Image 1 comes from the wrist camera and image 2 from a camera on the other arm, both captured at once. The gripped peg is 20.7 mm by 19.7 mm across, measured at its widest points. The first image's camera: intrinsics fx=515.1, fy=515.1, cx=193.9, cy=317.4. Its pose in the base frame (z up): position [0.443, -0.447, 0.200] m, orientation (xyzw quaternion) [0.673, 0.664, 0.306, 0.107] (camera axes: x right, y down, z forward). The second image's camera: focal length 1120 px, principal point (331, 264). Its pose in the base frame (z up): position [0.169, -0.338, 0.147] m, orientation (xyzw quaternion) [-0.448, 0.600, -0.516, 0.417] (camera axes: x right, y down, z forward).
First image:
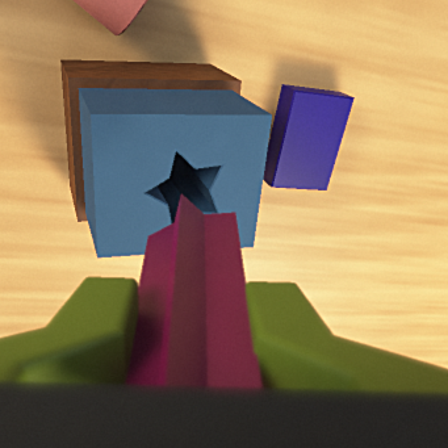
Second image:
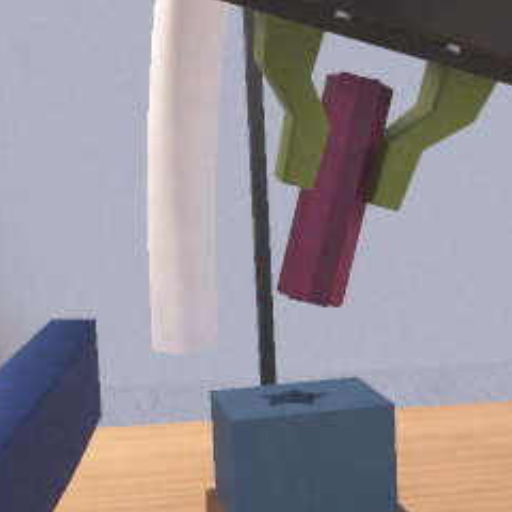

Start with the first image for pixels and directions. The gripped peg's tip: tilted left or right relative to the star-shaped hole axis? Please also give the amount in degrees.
Right, 16°
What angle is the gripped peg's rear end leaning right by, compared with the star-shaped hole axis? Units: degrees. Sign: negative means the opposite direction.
-16
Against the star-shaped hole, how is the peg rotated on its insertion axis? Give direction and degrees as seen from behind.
Anticlockwise 2°
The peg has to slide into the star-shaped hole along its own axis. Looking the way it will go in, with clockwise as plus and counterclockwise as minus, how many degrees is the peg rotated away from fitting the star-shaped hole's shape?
-2°
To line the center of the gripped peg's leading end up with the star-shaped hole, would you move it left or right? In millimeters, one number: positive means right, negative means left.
6
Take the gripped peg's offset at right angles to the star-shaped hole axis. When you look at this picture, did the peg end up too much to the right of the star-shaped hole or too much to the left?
left
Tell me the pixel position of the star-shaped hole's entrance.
(187, 191)
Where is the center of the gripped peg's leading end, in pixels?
(195, 235)
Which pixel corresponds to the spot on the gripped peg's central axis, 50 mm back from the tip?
(193, 376)
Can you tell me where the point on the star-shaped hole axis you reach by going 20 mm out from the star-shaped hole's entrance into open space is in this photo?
(208, 220)
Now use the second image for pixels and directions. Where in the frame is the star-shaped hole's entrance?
(293, 397)
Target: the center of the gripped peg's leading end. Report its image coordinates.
(308, 301)
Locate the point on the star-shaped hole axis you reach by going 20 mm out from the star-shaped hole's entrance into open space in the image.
(290, 332)
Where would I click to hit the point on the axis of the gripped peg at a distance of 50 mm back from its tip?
(346, 139)
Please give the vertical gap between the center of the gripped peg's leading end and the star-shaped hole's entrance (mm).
29 mm
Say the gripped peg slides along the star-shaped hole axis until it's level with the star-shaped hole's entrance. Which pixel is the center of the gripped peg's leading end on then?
(312, 395)
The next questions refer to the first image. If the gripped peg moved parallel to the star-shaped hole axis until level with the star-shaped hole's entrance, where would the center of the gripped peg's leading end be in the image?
(166, 191)
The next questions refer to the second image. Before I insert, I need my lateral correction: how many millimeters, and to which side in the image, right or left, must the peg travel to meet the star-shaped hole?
6 mm, left
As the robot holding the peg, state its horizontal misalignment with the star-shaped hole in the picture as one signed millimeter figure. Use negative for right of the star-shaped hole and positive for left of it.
-6 mm
